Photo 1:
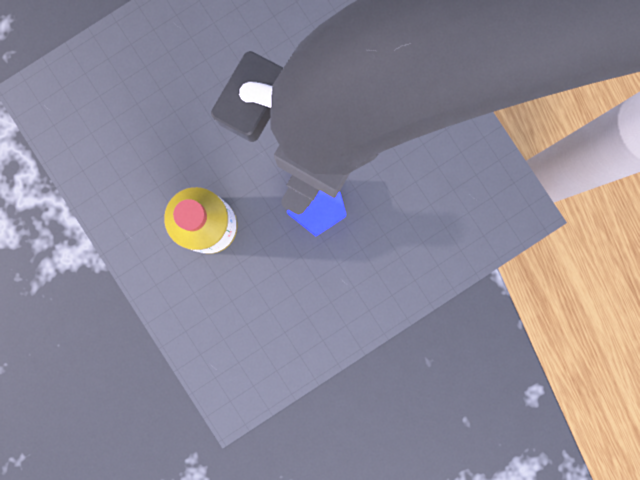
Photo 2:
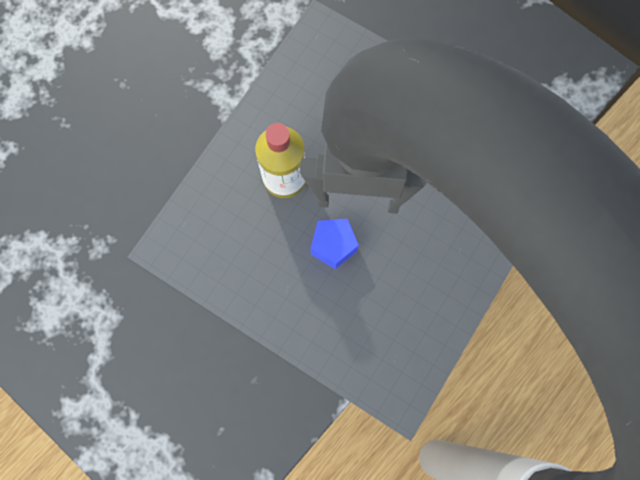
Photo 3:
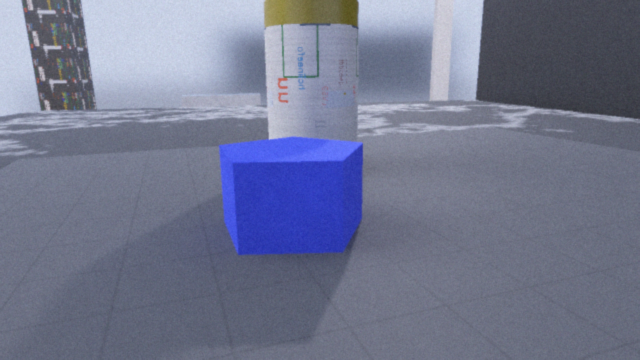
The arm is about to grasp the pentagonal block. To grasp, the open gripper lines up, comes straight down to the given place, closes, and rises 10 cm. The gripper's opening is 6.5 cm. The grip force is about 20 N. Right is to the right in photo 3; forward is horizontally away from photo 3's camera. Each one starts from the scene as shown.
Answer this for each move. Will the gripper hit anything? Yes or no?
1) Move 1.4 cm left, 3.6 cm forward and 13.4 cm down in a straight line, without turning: No
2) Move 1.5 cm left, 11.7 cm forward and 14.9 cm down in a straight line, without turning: Yes
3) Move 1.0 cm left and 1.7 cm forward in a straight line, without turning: No
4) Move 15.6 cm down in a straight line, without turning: Yes
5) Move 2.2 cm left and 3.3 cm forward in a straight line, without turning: No
